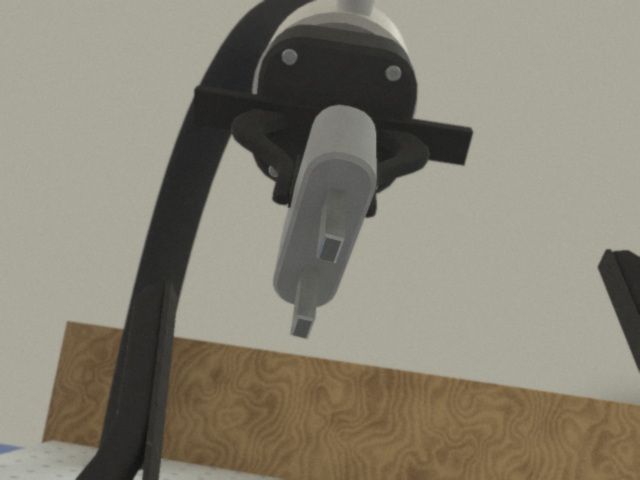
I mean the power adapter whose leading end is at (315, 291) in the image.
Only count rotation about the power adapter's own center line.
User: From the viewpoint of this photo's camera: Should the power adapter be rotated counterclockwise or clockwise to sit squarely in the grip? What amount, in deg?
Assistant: 7° counterclockwise
